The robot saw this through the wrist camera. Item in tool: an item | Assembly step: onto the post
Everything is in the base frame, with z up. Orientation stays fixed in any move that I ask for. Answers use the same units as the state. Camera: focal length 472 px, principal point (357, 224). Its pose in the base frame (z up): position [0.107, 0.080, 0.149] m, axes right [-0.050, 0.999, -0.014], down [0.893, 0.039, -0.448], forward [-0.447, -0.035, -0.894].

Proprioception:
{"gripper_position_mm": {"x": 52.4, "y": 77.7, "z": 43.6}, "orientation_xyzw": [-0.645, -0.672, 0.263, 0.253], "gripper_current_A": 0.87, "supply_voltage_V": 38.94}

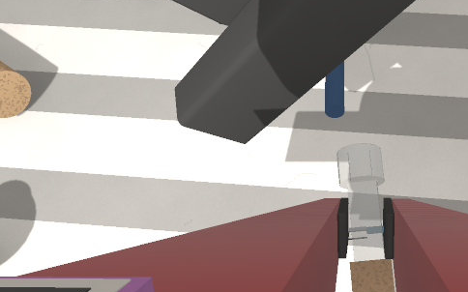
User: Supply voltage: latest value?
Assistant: 38.94 V

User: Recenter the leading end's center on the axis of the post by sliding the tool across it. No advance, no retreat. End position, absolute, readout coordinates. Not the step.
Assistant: {"x": 52.8, "y": 71.7, "z": 45.1}
